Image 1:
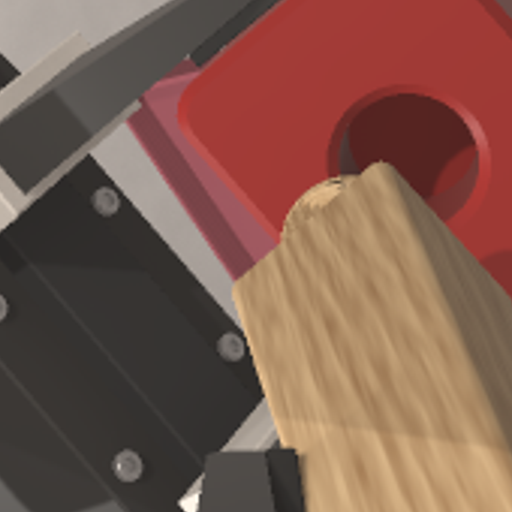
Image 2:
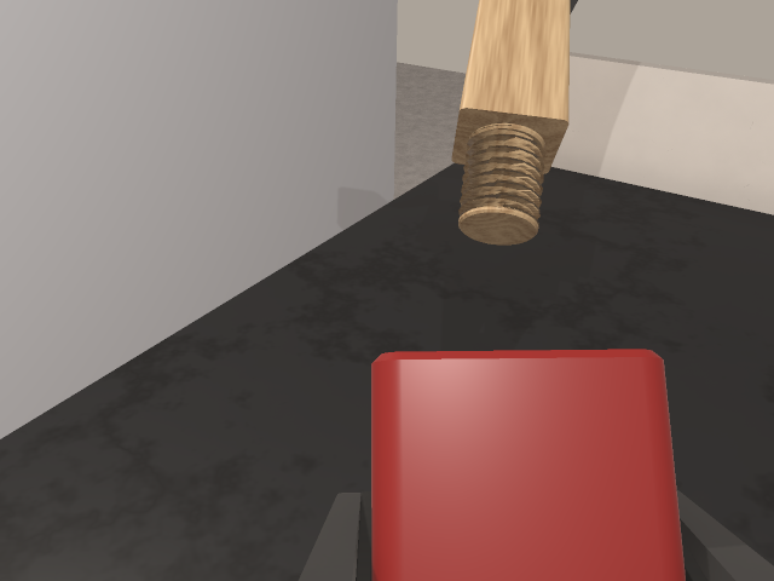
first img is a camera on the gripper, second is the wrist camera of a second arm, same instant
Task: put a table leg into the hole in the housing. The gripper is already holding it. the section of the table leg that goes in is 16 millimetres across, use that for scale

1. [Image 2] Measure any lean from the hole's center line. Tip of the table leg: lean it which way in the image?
Right
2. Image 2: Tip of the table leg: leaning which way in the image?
Left
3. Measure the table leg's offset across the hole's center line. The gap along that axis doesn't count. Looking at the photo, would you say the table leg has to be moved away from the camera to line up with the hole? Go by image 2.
Yes
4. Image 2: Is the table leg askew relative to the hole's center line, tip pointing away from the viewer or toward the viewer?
Toward
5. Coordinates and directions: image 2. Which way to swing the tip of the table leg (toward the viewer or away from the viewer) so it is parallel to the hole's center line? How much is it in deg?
Away, 7.4°
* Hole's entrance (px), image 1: (408,164)
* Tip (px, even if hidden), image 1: (349,241)
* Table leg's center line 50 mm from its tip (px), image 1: (419,418)
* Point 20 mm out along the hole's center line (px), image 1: (402,200)
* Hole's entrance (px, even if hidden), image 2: (504,364)
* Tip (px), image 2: (497,229)
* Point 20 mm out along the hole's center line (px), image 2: (499,265)
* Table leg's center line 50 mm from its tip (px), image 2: (519,20)
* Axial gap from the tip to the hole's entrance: 25.3 mm
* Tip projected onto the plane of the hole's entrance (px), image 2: (503,360)
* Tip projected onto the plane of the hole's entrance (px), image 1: (362,191)
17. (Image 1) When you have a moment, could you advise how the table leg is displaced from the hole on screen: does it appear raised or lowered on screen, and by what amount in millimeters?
Lowered, 3.6 mm
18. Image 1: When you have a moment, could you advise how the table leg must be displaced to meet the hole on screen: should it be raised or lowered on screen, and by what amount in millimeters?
Raised, 3.6 mm
